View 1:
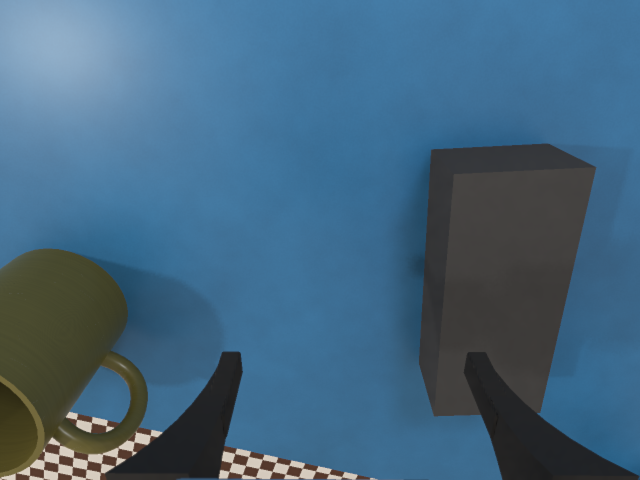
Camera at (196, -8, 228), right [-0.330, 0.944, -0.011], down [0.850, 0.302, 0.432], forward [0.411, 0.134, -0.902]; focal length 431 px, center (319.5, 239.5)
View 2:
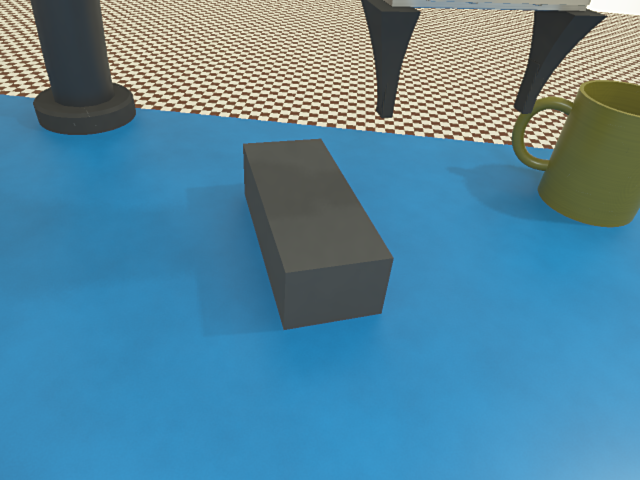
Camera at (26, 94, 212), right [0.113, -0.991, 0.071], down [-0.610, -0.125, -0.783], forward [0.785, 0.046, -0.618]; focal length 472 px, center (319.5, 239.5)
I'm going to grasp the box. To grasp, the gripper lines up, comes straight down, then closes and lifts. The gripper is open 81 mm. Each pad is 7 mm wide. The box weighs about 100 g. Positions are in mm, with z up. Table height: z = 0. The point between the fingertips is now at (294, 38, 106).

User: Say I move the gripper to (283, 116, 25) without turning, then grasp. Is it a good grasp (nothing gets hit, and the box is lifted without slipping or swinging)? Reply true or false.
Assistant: true

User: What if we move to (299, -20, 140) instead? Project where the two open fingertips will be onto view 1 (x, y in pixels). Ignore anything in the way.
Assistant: (17, 405) and (307, 406)

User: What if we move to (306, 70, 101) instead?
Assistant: (315, 397) and (521, 397)

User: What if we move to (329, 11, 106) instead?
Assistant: (152, 408) and (360, 409)

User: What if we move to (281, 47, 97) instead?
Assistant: (280, 326) and (497, 326)
